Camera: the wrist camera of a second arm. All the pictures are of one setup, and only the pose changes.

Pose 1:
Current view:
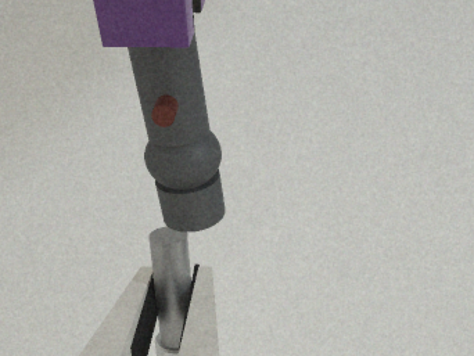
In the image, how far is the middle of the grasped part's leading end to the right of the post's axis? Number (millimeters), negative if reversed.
+7.2
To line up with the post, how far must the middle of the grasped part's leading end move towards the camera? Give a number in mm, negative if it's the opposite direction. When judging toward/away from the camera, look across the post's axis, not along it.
-3.0
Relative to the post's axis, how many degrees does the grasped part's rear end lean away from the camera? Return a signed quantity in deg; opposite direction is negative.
-7

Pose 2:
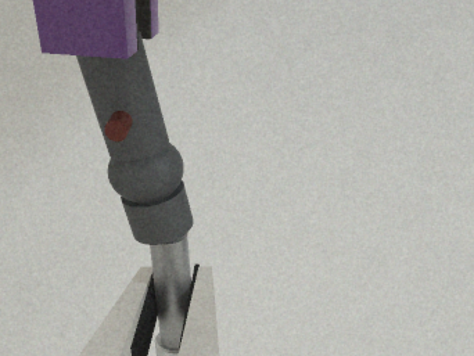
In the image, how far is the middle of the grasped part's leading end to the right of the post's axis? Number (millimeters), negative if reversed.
-1.0
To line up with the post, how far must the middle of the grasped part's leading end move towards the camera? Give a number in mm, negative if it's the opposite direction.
-1.2
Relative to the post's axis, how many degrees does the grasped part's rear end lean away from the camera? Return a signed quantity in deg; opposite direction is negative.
-4

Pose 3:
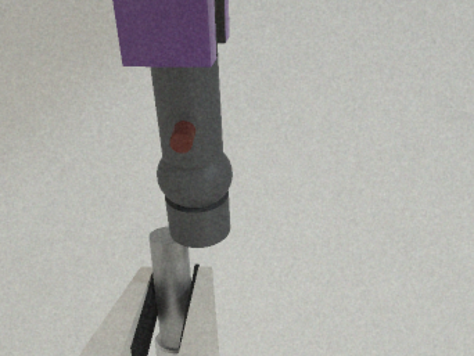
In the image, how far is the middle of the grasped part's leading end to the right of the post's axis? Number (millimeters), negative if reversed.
+8.4
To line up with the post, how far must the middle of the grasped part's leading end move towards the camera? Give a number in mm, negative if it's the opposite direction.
-1.9
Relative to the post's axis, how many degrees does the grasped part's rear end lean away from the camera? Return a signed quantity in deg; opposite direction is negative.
-11

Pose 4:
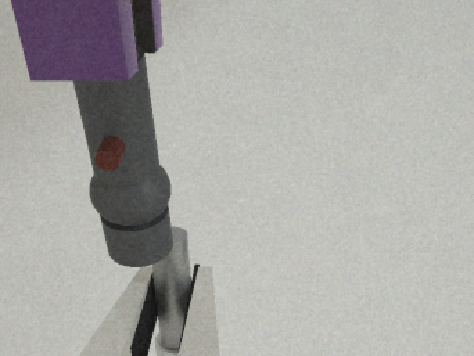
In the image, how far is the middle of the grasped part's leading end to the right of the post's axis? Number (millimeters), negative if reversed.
-7.1
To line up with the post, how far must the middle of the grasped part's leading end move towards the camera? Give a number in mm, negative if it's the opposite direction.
-8.0
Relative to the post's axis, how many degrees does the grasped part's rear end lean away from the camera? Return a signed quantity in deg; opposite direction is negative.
-11

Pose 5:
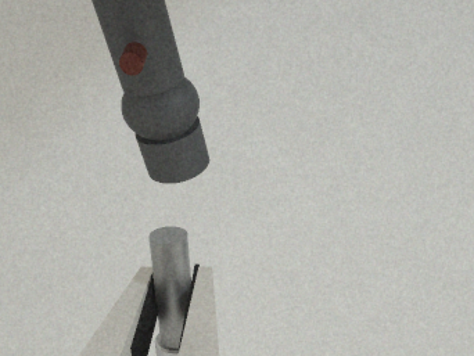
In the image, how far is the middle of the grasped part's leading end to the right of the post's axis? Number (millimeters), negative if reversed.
+4.4
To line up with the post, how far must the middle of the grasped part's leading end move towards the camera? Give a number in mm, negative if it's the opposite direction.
+2.7
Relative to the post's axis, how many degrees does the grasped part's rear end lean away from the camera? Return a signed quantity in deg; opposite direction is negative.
-10

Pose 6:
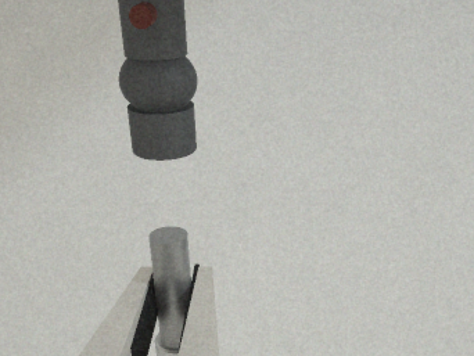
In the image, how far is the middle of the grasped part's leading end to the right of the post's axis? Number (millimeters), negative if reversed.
+1.2
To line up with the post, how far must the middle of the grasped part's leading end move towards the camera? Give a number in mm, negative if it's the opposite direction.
+3.3
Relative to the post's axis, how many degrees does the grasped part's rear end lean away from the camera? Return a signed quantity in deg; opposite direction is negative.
0

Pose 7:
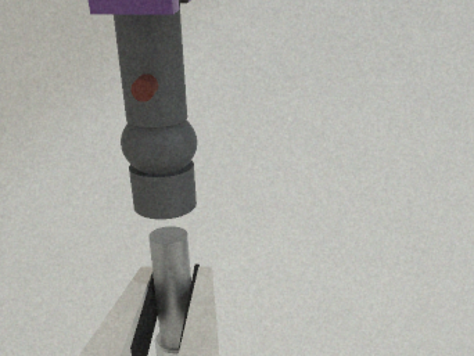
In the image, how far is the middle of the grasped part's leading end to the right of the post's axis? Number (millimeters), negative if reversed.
0.0
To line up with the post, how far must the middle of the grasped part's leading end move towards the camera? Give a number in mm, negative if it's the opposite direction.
0.0
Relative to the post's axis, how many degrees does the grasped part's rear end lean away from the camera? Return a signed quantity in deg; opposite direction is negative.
0
